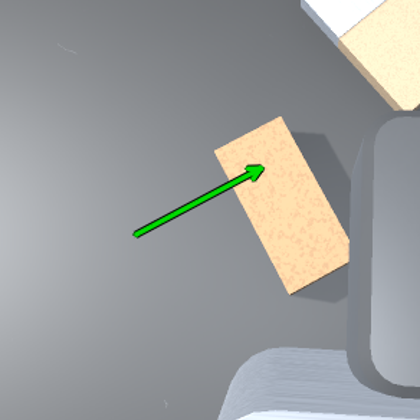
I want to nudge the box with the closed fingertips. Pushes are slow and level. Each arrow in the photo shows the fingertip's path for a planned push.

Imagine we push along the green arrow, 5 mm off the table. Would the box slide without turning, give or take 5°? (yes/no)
no
